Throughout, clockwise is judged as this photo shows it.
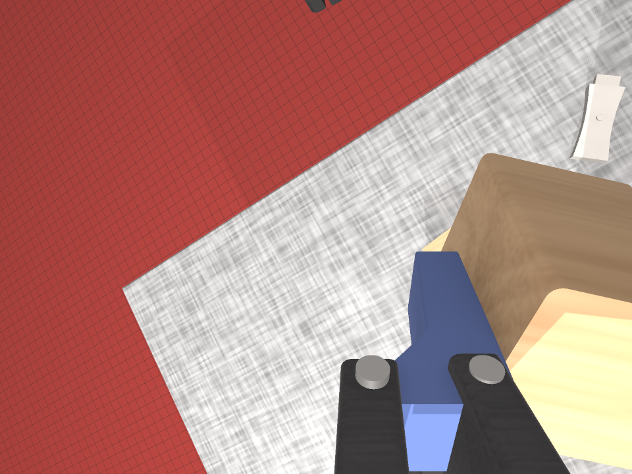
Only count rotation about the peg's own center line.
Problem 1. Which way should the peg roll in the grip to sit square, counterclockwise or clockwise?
counterclockwise
